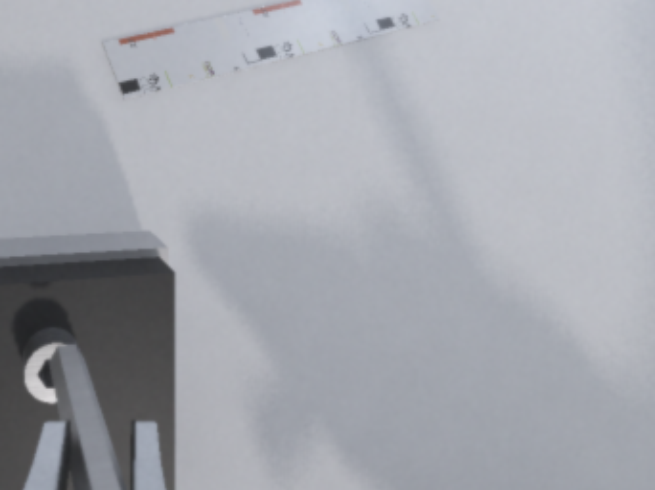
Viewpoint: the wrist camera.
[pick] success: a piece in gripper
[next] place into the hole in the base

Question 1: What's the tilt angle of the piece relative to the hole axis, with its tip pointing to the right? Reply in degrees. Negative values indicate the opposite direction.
0
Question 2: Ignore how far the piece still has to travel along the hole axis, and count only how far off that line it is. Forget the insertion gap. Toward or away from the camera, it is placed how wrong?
Too much toward the camera
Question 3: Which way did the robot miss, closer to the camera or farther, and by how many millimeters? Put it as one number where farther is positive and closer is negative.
-5.7 mm
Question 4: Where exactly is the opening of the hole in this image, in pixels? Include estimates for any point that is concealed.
(54, 373)
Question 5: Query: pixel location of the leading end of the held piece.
(66, 359)
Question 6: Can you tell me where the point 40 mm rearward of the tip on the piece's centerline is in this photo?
(93, 464)
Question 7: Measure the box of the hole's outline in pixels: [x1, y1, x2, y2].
[38, 357, 71, 388]
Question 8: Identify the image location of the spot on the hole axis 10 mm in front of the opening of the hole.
(58, 393)
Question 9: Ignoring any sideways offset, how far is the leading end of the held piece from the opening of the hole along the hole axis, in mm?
7.8 mm
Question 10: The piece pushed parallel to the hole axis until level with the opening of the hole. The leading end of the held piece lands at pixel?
(62, 345)
